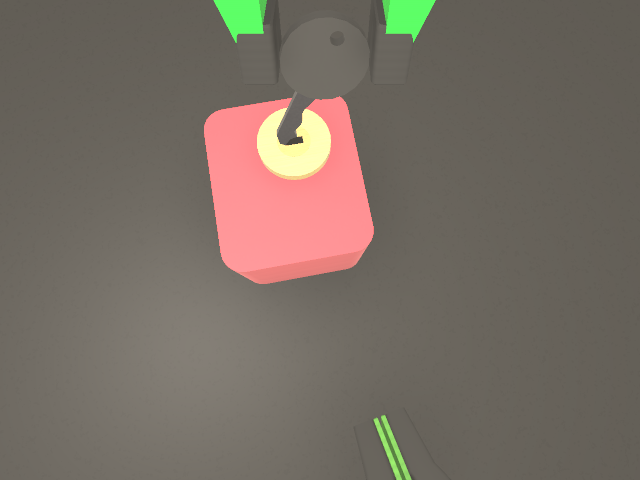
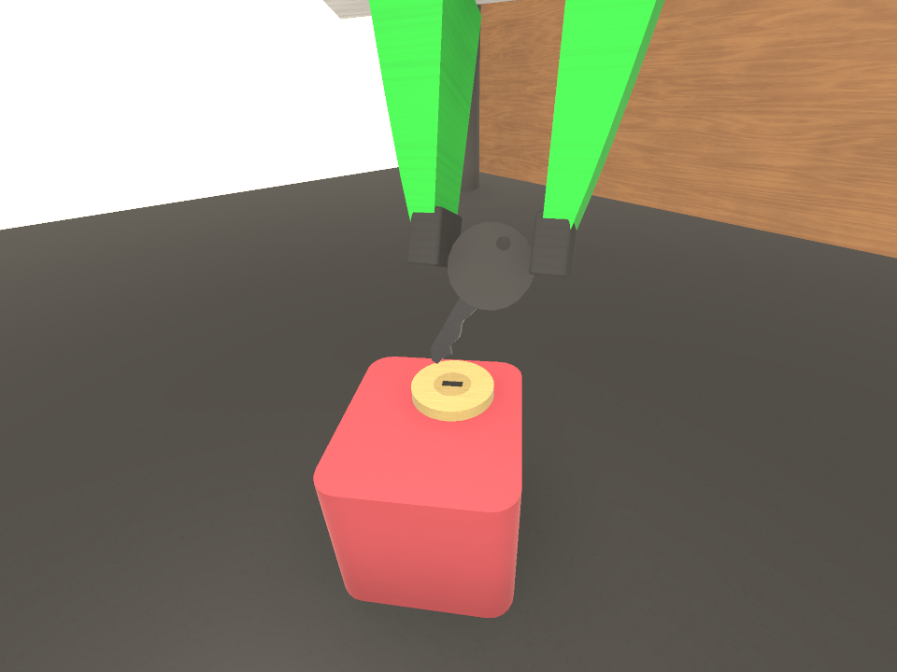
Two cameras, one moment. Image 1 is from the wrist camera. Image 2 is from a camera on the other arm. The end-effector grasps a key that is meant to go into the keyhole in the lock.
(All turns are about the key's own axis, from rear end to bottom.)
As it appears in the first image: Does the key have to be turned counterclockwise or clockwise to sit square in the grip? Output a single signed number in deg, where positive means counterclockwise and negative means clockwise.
-5
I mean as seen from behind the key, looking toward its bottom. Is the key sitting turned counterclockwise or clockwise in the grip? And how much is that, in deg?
counterclockwise, 5°
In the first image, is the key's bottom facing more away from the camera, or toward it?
away
